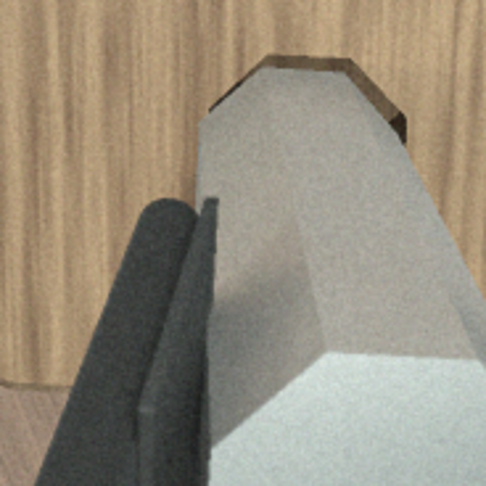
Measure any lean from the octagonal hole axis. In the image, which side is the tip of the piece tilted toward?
Left
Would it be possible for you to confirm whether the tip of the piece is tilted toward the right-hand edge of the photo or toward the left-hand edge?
It is tilted toward the left-hand edge.
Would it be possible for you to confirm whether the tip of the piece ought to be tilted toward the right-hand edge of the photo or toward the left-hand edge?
It ought to be tilted toward the right-hand edge.
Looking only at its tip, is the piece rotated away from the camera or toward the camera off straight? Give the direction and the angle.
Away from the camera, 7°
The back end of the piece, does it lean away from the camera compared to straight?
No
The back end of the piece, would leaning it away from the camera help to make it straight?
Yes
